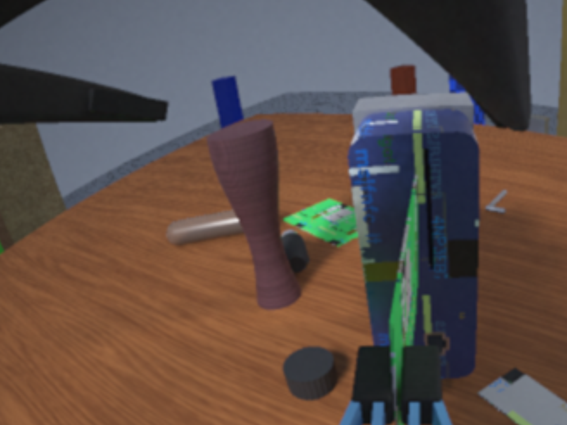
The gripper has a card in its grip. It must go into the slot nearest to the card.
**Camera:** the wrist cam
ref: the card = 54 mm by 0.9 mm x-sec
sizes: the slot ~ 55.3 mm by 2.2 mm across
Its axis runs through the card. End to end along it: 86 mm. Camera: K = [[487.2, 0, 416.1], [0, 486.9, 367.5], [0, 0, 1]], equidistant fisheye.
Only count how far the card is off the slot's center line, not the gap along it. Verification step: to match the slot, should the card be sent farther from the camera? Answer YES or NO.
NO
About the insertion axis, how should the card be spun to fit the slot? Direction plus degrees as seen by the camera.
CCW 3°
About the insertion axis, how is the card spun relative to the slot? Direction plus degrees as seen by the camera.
CW 3°
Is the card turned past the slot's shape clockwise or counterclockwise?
clockwise
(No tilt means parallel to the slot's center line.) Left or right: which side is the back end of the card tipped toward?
Left
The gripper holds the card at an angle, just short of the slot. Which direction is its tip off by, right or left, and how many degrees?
Right, 4 degrees
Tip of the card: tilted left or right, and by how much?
Right by 4°
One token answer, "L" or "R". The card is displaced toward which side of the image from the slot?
L
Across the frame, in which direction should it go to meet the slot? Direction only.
right
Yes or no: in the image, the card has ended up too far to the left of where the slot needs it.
Yes
